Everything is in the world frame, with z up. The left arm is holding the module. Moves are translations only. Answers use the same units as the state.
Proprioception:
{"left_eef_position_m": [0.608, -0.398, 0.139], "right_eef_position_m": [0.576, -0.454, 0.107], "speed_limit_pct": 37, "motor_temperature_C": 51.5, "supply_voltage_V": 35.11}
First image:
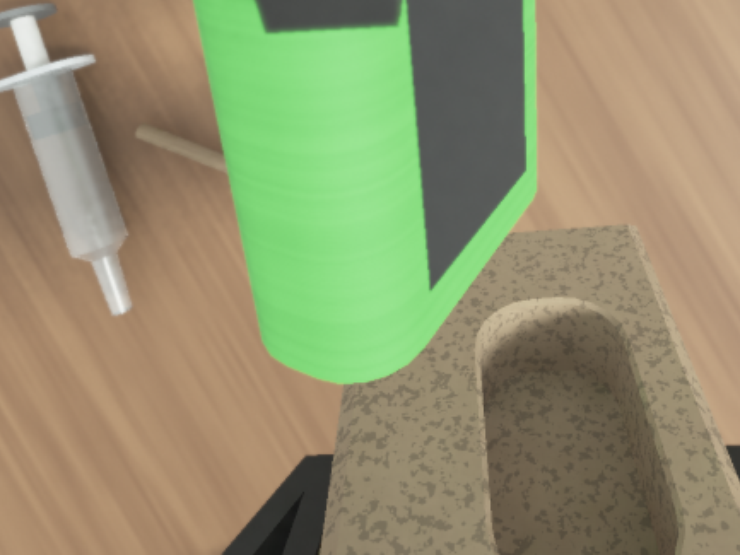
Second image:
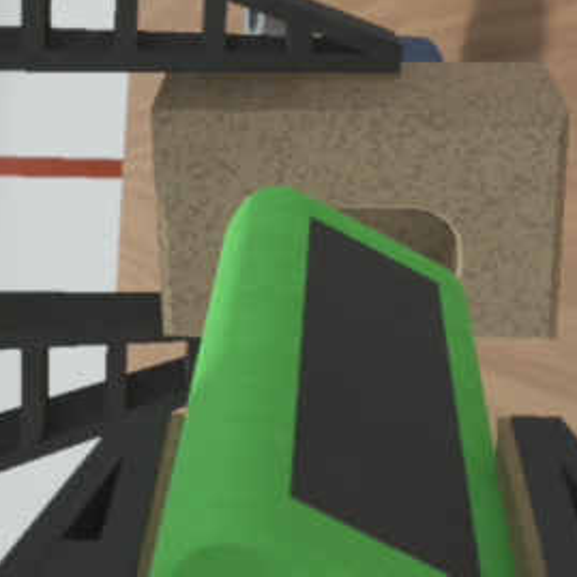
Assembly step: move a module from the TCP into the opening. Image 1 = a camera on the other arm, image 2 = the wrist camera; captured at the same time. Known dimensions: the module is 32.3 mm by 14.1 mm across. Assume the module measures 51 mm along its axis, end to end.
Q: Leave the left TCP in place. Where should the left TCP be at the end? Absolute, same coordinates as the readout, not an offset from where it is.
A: [0.608, -0.398, 0.139]
